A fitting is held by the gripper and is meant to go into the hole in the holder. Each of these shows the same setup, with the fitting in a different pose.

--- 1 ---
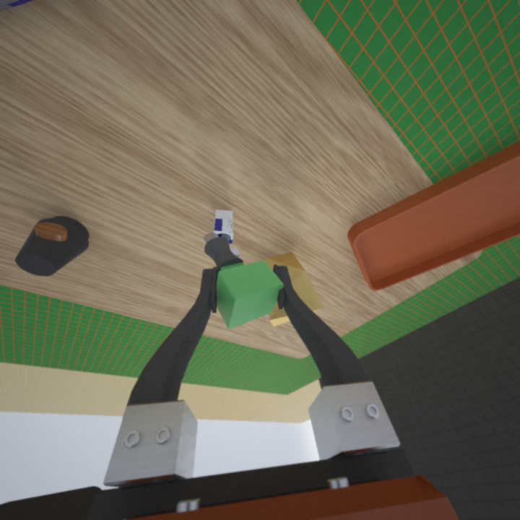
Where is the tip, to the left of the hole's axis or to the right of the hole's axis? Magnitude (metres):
0.009 m left
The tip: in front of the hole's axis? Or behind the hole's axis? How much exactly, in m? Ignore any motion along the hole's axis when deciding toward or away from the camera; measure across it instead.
0.004 m in front
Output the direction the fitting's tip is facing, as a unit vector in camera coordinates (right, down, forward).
[-0.51, -0.65, 0.56]

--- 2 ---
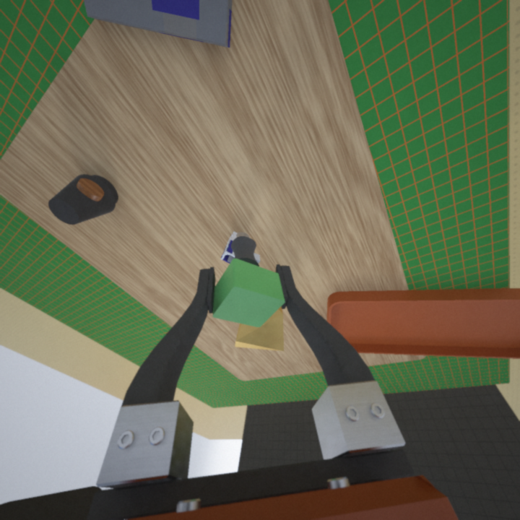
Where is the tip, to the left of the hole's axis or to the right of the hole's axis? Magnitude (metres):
0.003 m right
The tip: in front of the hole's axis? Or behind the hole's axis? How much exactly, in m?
0.030 m in front
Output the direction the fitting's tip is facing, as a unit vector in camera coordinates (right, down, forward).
[-0.10, -0.67, 0.74]
